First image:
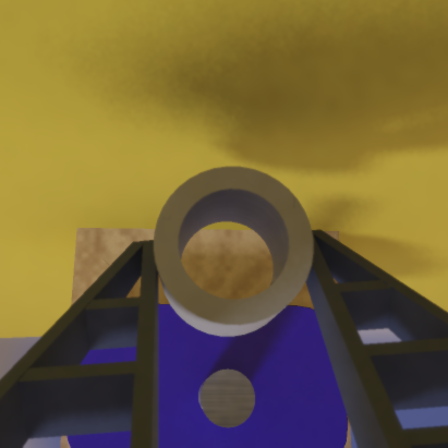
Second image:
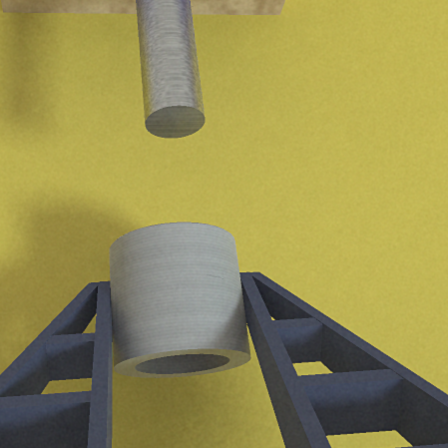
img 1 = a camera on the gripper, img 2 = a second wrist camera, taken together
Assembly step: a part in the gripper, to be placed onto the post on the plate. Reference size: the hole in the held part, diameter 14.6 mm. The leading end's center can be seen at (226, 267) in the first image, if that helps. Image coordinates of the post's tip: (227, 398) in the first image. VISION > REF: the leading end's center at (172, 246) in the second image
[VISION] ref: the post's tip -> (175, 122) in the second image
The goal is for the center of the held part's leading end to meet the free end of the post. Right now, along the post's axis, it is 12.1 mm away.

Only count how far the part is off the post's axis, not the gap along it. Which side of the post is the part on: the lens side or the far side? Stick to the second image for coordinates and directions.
the far side

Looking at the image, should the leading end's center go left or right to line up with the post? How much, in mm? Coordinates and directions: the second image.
right, 2.3 mm

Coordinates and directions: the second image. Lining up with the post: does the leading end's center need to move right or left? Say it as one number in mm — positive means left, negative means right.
-2.3

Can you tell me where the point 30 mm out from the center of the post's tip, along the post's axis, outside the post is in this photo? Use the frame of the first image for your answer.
(239, 400)

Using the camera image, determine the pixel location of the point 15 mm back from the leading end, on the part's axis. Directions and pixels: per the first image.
(231, 248)

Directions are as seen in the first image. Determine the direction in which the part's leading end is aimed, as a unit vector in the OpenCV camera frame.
[-0.02, 0.35, 0.94]

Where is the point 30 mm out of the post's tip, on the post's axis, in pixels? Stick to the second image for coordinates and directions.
(195, 322)

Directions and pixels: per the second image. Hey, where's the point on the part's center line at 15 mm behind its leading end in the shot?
(179, 336)

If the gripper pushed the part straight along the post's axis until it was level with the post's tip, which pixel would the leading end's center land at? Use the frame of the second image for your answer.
(166, 182)

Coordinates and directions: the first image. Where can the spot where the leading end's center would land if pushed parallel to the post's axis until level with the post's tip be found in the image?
(223, 278)
